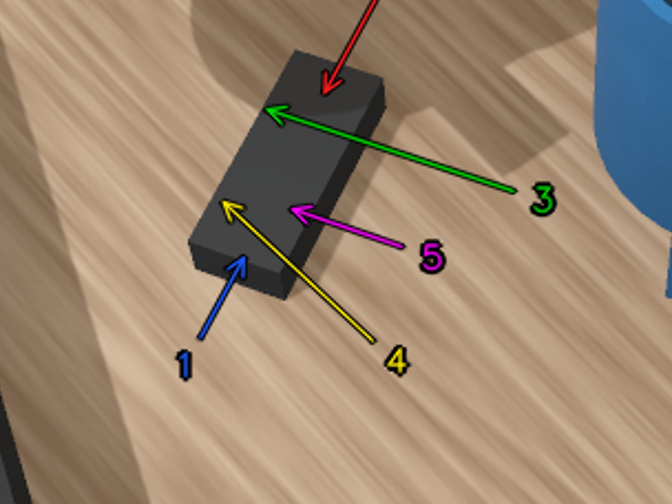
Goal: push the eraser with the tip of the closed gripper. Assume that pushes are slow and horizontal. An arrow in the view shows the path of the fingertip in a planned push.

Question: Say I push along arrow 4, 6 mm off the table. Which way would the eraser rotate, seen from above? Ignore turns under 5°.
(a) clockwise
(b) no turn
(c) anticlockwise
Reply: a
